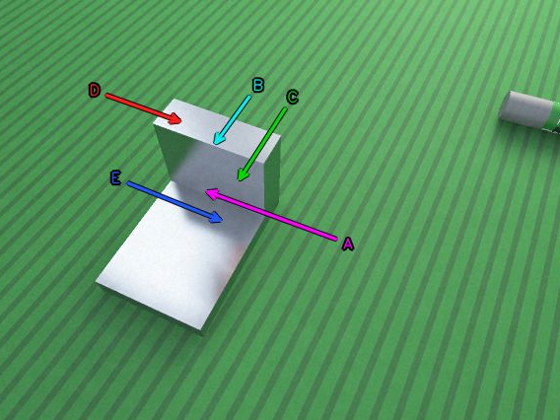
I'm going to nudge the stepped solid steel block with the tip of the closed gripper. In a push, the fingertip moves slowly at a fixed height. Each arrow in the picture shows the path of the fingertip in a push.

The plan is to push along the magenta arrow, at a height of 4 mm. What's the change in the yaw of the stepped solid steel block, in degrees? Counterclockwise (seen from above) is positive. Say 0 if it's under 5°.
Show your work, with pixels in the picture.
The push goes from (335, 239) to (208, 191).
In the picture, it goes mostly left.
The center of mass is at (207, 202). Projected to the push's height, it's at (210, 216).
The push's line passes above the center of mass.
Pushing left, above the center of mass, turns it counterclockwise.
Answer: 33
